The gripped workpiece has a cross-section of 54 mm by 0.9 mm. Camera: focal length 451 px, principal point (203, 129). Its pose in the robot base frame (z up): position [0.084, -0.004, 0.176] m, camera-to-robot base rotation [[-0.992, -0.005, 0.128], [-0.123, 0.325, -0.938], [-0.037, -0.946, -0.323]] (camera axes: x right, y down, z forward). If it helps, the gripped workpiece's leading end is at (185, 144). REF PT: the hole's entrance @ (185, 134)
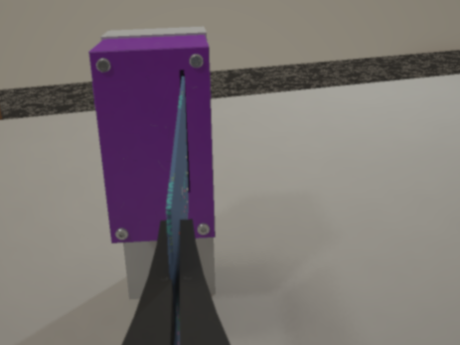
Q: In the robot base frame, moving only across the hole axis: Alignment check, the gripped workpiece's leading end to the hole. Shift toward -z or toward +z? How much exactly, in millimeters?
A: -z, 2 mm

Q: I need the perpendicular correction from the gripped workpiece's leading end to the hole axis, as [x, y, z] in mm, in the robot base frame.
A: [-0.1, 0.0, -2.0]

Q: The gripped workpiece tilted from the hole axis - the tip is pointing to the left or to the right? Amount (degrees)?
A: Right, 3 deg

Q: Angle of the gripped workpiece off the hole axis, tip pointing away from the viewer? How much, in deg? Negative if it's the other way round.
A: -4

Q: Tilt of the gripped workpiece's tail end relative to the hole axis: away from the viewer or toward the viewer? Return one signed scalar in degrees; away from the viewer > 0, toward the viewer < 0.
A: +4

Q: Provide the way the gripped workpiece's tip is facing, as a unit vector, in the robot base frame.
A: [0.13, -0.99, 0.08]

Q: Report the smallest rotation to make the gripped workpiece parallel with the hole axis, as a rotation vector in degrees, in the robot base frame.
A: [4, 1, 3]

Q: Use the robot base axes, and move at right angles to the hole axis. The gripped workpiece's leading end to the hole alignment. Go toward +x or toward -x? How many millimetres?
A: 0 mm

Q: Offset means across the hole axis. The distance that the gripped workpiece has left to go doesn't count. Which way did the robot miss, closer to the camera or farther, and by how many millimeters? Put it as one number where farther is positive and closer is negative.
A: -2 mm

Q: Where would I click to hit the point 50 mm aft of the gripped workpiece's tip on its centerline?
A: (180, 219)

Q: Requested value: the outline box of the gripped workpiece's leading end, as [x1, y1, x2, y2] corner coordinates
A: [182, 80, 188, 201]

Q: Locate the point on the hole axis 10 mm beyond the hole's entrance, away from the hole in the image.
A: (185, 142)

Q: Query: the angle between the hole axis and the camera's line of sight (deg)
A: 19 deg

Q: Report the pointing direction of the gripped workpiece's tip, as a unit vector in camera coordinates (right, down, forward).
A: [-0.01, -0.39, 0.92]

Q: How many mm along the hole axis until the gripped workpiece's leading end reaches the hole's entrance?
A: 17 mm

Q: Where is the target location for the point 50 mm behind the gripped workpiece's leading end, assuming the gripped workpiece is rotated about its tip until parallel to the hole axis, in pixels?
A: (187, 206)

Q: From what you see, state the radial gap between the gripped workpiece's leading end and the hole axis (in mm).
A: 2 mm
